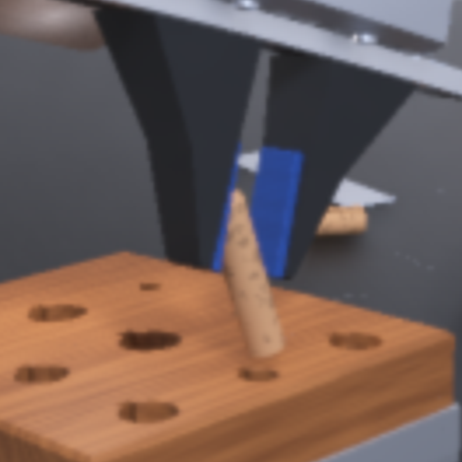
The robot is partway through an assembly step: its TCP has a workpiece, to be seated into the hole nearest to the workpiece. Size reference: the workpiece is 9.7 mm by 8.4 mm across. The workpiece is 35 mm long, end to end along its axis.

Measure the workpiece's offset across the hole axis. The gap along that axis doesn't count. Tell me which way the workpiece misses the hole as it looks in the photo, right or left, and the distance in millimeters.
Right, 1.5 millimeters
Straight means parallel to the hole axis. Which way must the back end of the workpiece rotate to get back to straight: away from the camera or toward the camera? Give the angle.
Away from the camera, 13°
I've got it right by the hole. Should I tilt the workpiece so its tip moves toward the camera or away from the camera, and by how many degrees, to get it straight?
Tip toward the camera, 13°
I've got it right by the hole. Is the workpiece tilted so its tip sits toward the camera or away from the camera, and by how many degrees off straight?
Tip away from the camera, 13°
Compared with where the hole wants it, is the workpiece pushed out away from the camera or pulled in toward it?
Pushed out
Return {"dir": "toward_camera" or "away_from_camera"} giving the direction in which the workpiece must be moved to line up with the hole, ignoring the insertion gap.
{"dir": "toward_camera"}
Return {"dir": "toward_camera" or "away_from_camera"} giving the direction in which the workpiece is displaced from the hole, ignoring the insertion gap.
{"dir": "away_from_camera"}
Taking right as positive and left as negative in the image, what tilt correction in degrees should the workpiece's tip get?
-13°
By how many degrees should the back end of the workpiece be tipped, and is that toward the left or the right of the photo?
13°, toward the right.
